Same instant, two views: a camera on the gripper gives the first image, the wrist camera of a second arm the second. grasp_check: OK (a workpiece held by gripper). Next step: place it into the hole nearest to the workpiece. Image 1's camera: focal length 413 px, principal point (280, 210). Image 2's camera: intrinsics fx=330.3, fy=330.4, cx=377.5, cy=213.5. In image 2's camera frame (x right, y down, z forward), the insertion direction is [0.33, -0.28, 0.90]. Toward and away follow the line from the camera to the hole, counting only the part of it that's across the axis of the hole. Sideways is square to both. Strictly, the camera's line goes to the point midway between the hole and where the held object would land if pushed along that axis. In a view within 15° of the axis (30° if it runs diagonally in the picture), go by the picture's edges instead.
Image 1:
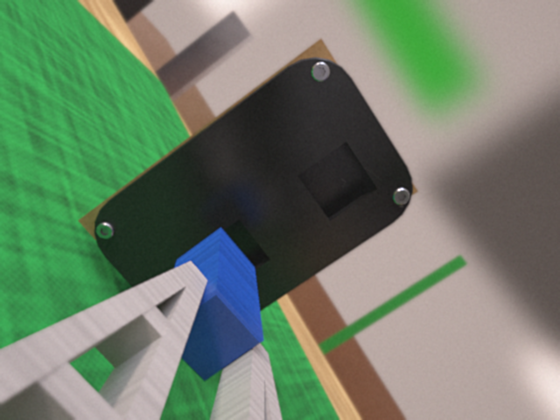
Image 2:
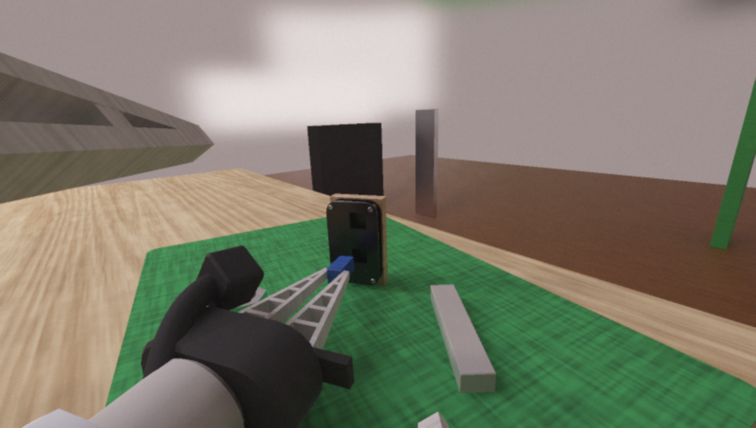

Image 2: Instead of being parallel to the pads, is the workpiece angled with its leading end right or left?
Left
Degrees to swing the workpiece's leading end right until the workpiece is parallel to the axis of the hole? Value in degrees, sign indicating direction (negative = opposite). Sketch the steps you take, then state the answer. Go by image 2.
Leading end at (347, 262)
20 mm back along its center line: (338, 272)
If it were straight, that would be at (336, 273)
The difference has a component of 0.6 px right
At about 1.27 px/mm, that's 0.6 / 1.27 = 0.5 mm
Its tail end leans asin(0.5 / 20) = 1° that way, so its leading end points left
Final answer: 1
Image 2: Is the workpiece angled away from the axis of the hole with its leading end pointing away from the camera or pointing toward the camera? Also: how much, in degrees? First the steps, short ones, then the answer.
Leading end at (347, 262)
20 mm back along its center line: (338, 272)
If it were straight, that would be at (336, 273)
The difference has a component of 1.7 px toward the camera
At about 1.03 px/mm, that's 1.7 / 1.03 = 1.7 mm
Its tail end leans asin(1.7 / 20) = 5° that way, so its leading end points away from the camera
Final answer: 5 degrees away
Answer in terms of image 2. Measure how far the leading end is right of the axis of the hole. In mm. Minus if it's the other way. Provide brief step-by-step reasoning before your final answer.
Leading end at (347, 262), hole at (359, 256)
Gap along the axis ≈ 15.3 mm
Pushed straight in, it lands at (354, 255)
Its miss has a component of 4.3 px left
Scale that way ≈ 1.13 px/mm
Offset = 4.3 / 1.13 = 3.8 mm
Final answer: -3.8
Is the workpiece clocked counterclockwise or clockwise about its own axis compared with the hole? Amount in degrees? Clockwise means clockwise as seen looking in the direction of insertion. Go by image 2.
1 degree counterclockwise
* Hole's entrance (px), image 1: (233, 254)
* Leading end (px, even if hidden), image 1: (216, 262)
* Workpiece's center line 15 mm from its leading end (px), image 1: (213, 295)
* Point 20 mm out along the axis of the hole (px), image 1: (226, 288)
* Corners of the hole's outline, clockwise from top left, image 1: (196, 249), (239, 219), (270, 259), (228, 288)
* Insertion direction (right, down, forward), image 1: [-0.03, -0.27, 0.96]
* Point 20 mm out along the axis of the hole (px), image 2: (350, 266)
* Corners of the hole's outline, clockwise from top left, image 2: (351, 248), (366, 250), (367, 264), (352, 262)
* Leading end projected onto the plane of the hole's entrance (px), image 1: (223, 239)
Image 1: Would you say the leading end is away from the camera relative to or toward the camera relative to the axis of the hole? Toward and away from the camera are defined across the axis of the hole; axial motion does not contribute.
Toward
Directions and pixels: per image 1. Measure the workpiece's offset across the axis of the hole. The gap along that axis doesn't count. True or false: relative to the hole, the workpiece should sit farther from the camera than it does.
True
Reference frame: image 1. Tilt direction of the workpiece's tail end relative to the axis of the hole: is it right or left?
Right
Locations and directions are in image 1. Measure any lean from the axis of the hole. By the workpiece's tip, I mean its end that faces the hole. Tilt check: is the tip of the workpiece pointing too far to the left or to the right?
left
